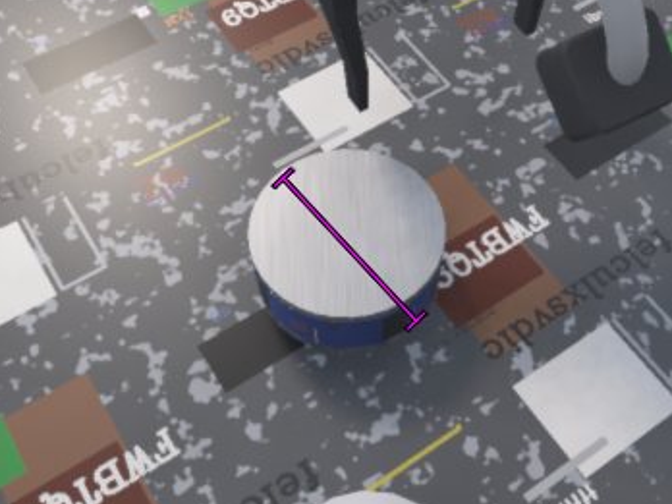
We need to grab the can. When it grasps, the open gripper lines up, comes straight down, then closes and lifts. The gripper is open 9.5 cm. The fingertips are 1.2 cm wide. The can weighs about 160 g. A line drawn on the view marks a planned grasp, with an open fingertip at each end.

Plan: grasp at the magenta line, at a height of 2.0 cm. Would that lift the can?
Yes.
